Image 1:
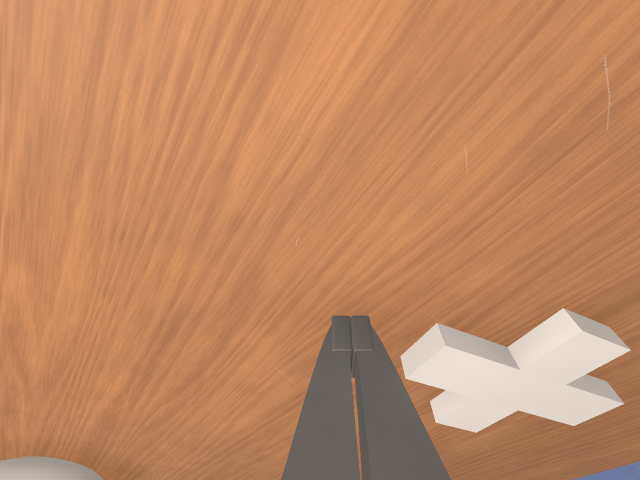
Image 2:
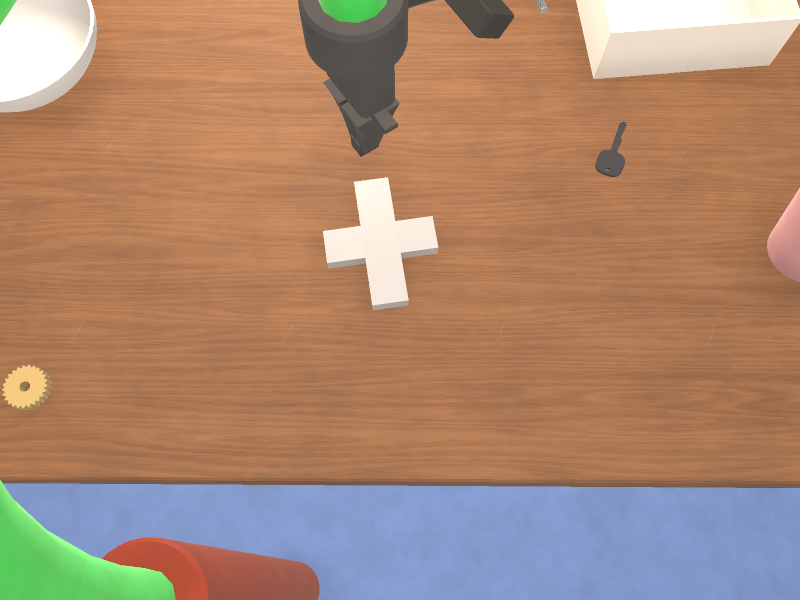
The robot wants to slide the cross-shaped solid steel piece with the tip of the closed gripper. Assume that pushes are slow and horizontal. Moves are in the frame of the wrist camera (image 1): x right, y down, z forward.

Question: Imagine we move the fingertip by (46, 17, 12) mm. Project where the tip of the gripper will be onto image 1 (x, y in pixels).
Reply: (442, 358)

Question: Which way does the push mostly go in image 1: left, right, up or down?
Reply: right

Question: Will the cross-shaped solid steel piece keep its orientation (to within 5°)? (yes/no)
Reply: yes
